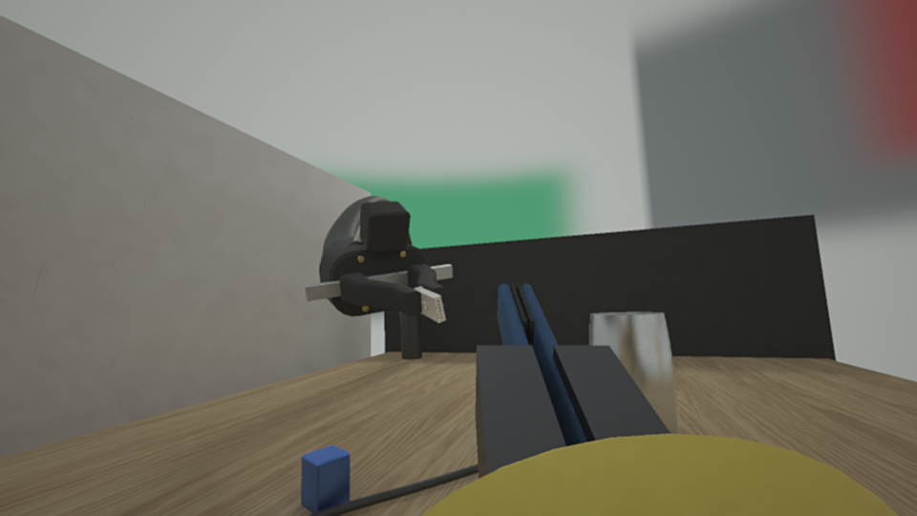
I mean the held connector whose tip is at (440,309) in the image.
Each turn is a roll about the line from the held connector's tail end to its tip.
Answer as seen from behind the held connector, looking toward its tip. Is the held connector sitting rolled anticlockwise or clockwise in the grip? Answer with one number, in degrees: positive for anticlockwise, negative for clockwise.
-9

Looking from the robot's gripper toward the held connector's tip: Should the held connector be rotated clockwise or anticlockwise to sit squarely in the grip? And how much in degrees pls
9° anticlockwise

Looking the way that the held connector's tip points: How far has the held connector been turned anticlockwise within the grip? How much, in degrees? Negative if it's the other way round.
-9
